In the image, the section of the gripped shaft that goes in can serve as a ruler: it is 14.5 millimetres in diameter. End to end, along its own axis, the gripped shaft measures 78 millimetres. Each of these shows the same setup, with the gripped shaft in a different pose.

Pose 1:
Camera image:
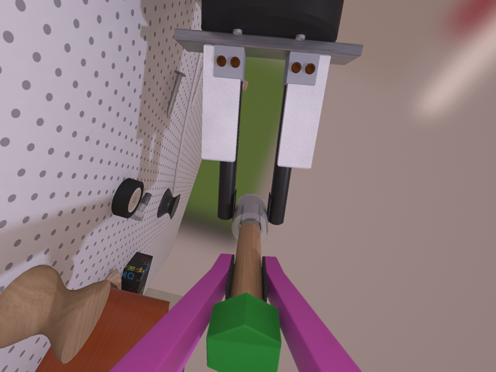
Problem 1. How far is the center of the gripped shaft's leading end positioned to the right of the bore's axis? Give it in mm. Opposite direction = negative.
0.0
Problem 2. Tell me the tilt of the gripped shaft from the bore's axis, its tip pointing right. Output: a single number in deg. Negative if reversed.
0
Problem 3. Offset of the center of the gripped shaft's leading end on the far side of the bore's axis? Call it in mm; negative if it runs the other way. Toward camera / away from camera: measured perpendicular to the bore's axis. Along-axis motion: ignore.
0.0
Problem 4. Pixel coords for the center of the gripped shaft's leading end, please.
(249, 232)

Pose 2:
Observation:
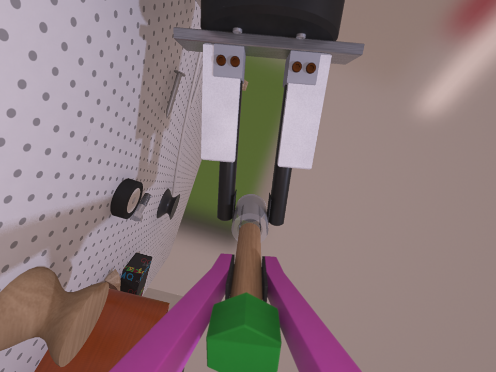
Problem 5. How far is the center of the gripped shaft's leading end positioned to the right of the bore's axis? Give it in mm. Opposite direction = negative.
0.0
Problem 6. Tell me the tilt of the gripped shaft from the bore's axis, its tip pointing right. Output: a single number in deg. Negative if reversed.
0
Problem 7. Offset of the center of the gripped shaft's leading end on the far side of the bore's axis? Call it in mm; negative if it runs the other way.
0.1
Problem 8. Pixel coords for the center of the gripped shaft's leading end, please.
(249, 232)
